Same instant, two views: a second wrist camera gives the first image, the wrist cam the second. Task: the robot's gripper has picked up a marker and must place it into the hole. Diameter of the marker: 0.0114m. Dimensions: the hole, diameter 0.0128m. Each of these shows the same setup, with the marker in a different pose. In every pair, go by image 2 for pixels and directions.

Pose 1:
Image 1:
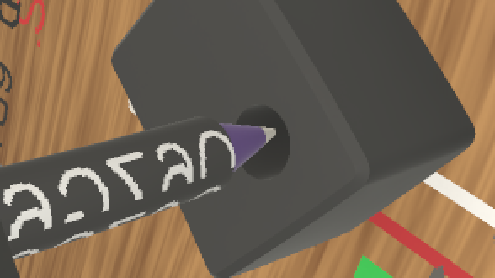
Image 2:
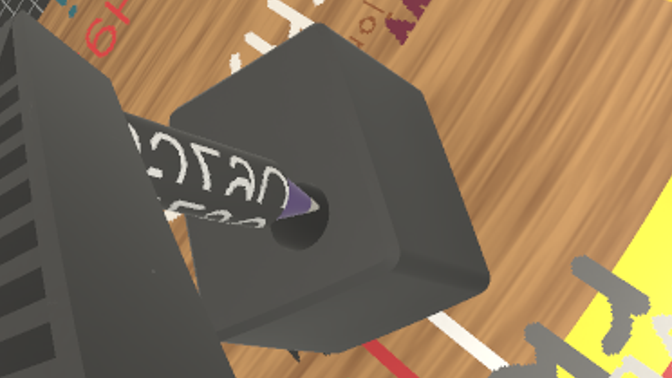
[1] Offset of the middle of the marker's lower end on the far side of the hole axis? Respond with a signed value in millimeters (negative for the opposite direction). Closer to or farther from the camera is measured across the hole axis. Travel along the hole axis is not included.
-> -4.0

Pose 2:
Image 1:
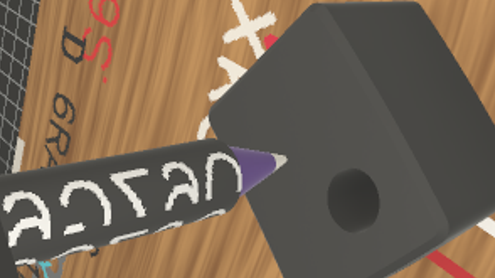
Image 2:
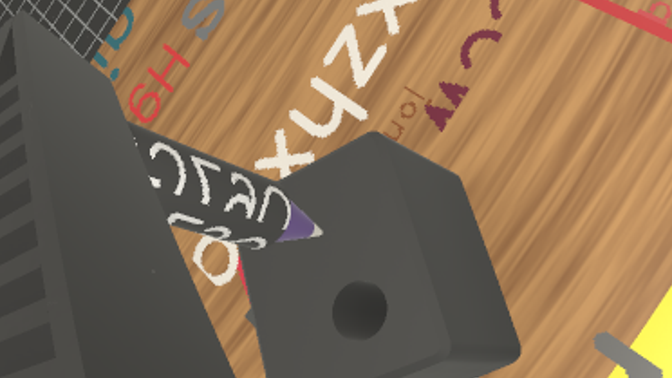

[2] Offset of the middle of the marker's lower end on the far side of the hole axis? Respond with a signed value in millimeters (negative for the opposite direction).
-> -4.8

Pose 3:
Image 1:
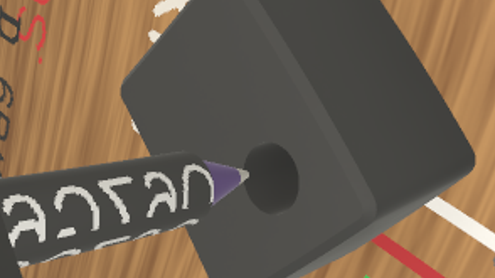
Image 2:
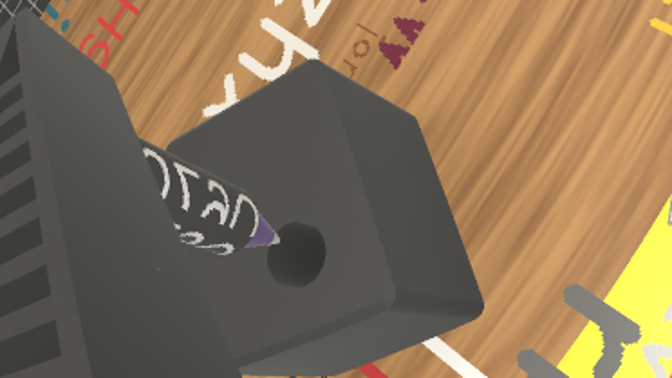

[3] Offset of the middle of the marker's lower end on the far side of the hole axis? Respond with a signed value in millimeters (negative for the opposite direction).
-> 0.8

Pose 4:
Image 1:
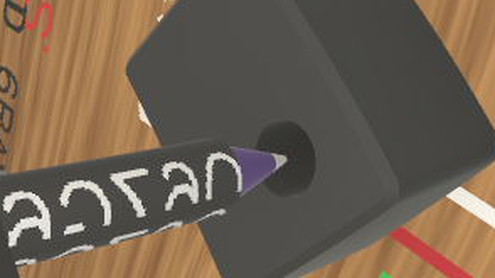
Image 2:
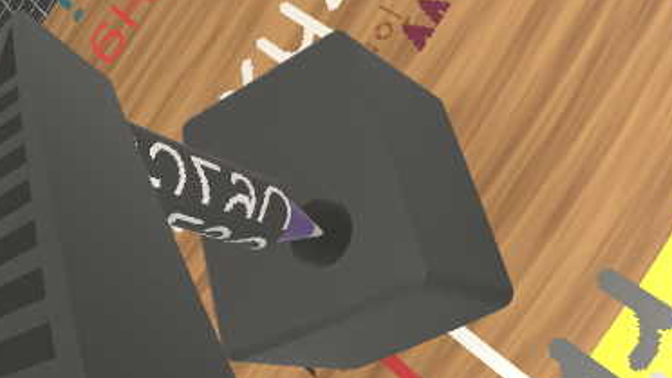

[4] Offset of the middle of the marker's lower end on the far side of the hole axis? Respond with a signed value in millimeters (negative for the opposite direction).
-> 0.0

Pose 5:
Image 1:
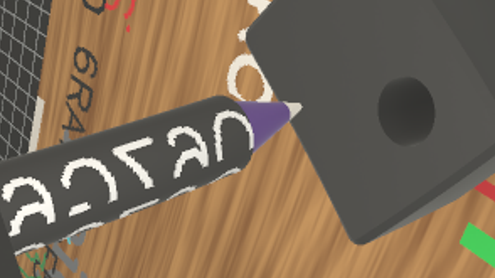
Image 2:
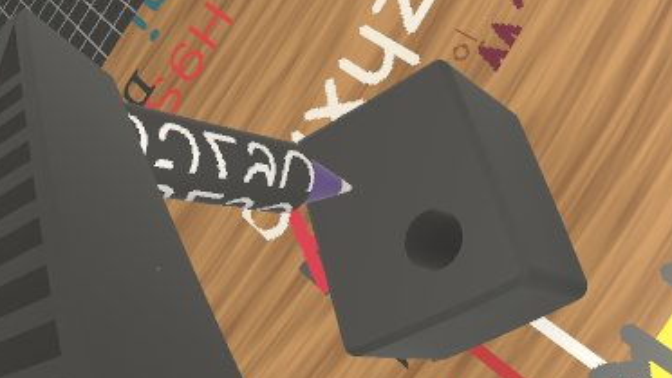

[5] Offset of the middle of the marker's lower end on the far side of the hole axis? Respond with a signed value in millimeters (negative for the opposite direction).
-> 3.5
